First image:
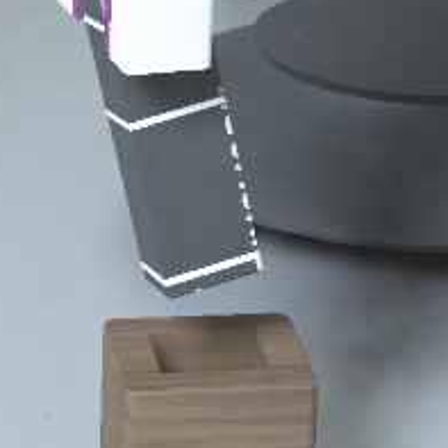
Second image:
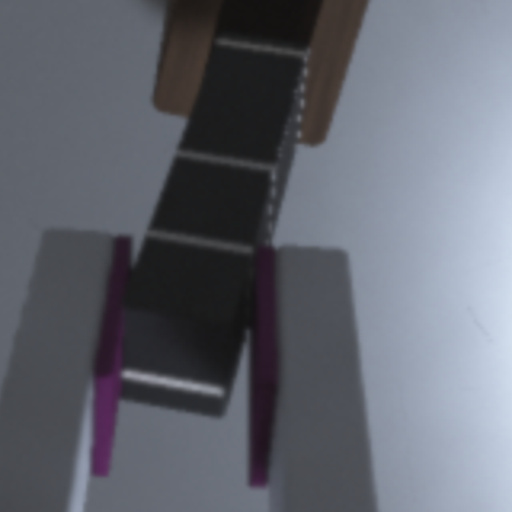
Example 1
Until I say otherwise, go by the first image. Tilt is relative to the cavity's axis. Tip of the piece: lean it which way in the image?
Left
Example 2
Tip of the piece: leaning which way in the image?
Right
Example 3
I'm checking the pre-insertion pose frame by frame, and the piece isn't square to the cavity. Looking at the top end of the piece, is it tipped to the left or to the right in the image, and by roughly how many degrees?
To the left, about 14°
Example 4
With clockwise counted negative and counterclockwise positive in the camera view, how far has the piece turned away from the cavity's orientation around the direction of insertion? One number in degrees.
+10°
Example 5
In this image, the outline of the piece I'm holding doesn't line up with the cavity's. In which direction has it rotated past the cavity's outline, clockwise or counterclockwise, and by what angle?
Counterclockwise, 10°.
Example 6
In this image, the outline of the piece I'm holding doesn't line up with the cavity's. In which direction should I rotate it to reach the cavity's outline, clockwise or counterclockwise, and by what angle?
Clockwise, 10°.
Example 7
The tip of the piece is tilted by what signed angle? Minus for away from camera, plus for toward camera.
+5°
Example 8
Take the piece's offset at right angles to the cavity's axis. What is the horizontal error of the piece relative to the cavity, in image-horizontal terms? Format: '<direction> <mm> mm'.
left 1 mm
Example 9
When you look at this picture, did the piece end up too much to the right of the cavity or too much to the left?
left
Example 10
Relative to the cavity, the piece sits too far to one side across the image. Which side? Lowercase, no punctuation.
left
